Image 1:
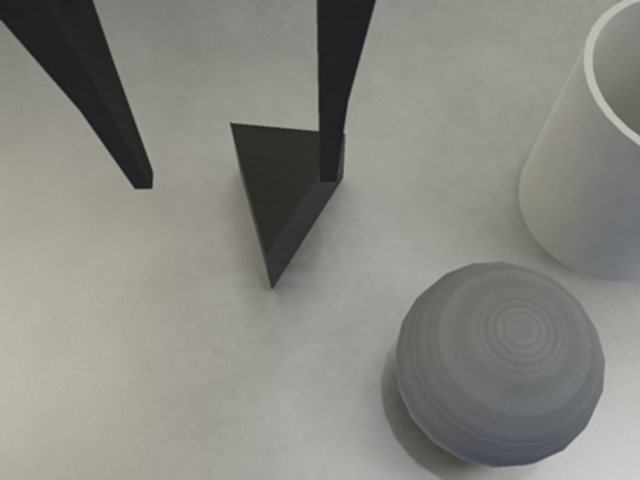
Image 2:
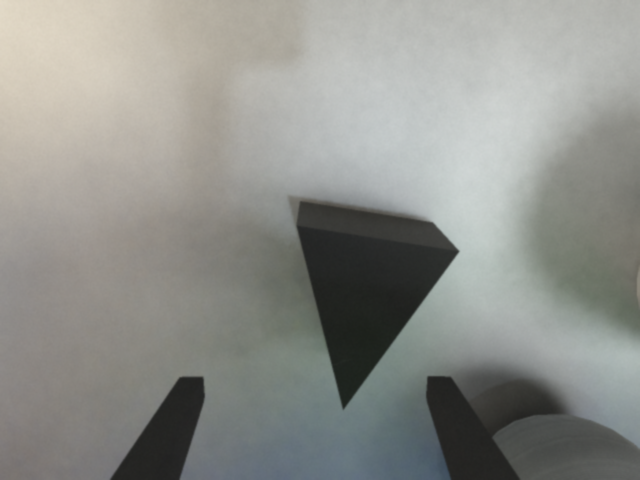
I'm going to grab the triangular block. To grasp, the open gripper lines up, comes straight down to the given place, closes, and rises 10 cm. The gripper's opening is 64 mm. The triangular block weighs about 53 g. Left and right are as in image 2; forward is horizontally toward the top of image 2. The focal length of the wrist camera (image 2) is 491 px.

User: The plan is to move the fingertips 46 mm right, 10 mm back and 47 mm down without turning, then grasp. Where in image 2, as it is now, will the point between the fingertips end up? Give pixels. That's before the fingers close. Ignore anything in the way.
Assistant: (434, 339)

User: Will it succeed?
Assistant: No

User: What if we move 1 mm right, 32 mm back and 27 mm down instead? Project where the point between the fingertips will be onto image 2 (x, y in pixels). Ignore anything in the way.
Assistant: (319, 422)

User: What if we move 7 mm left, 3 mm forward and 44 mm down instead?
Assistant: (298, 313)

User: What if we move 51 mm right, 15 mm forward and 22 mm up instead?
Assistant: (530, 384)

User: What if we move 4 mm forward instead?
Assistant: (315, 372)

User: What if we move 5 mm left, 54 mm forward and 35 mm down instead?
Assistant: (298, 178)

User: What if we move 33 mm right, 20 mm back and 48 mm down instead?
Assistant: (399, 361)
